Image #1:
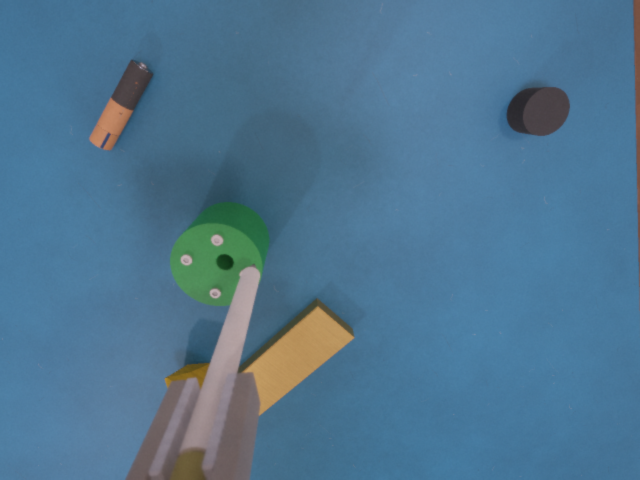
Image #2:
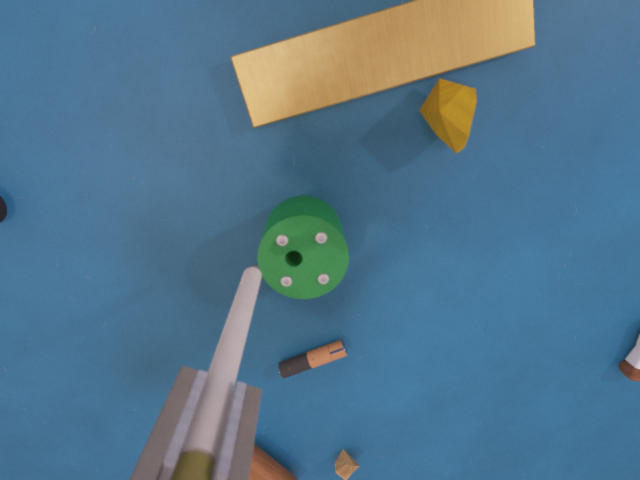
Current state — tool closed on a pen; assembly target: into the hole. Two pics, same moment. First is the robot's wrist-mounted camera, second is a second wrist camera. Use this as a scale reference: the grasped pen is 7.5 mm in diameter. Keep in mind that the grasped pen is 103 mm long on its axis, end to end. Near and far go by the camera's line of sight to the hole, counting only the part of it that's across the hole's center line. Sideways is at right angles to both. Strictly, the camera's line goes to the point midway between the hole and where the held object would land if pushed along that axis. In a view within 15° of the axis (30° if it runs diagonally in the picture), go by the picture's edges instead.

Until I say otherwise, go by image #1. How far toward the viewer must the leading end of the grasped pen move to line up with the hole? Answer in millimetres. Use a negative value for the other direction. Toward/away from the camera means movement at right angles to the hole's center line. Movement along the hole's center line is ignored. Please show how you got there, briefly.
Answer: Image #1: leading end at (254, 264), hole at (224, 262)
Image #2: leading end at (255, 264), hole at (293, 259)
Let g be the gap along the axis, d the offset away from image #1's camera, and s the offset to the right in image #1
s ≈ 12.4 mm
In image #1 it looks -4.4 mm out along the axis: 0.46 g + 0.88 d - 0.07 s = -4.4
In image #2 it looks 3.4 mm out along the axis: 0.41 g - 0.61 d - 0.68 s = 3.4
Solving: g = 12.9 mm, d = -10.7 mm
So: -10.7
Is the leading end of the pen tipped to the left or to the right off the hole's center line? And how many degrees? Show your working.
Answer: Leading end at (254, 264)
50 mm back along its center line: (233, 332)
If it were straight, that would be at (233, 333)
The difference has a component of 0.6 px to the right
At about 3.26 px/mm, that's 0.6 / 3.26 = 0.2 mm
Its tail end leans asin(0.2 / 50) = 0° that way
So: 0 deg
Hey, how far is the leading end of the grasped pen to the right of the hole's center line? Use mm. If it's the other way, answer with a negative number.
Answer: 12.4
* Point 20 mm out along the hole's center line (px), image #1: (215, 282)
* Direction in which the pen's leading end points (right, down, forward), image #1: [-0.04, -0.36, 0.93]
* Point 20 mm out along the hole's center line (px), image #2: (292, 278)
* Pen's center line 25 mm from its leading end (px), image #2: (247, 292)
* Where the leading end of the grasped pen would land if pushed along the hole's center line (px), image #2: (259, 252)
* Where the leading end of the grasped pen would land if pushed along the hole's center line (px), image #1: (257, 252)
